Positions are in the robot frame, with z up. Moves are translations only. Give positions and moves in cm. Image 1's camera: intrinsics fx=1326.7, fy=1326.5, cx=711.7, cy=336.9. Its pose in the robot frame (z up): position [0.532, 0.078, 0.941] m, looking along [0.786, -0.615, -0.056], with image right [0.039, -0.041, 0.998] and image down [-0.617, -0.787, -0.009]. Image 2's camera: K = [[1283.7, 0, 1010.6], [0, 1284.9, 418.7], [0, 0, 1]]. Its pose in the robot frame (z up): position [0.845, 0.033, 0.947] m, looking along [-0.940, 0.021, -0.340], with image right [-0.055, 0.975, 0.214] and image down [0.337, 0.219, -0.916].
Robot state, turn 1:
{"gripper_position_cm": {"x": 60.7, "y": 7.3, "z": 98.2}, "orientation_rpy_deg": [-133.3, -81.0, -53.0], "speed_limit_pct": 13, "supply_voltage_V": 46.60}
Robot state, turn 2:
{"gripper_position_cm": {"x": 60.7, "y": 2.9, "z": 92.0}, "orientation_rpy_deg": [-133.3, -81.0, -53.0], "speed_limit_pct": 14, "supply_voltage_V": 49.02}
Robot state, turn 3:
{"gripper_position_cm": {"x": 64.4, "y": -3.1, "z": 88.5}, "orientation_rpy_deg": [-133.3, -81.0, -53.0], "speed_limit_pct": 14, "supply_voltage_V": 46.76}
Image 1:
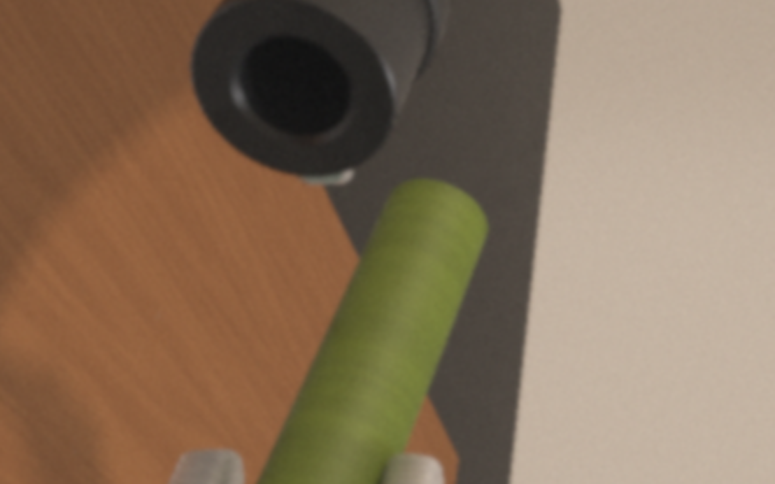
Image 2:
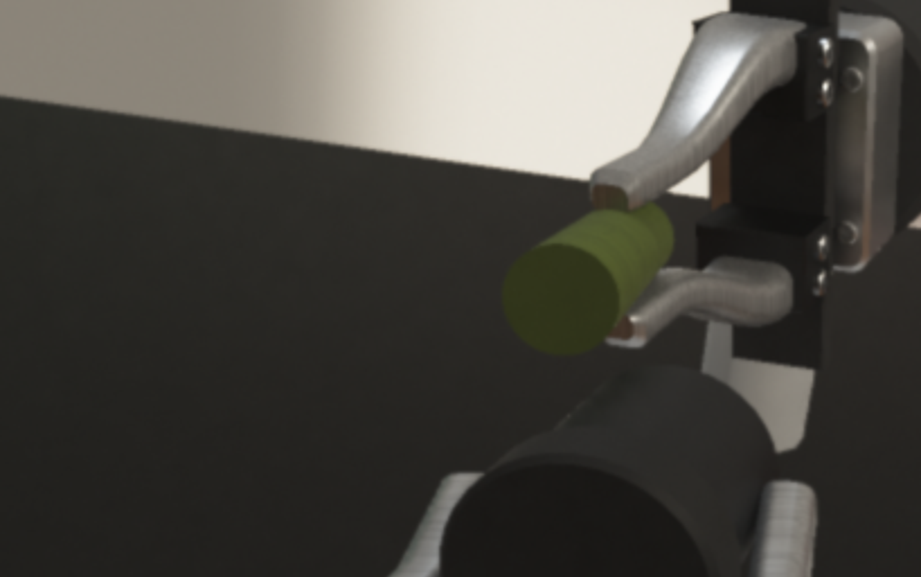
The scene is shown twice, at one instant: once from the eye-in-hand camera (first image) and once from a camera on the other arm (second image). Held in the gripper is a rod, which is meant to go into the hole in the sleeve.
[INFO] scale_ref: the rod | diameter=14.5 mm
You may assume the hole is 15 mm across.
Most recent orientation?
[-133.3, -81.0, -53.0]

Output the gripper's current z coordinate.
88.5 cm

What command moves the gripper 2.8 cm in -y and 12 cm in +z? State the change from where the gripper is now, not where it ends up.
{"x": 0.0, "y": -2.8, "z": 12.0}

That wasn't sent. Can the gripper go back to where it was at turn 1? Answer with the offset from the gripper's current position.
{"x": -3.7, "y": 10.4, "z": 9.7}
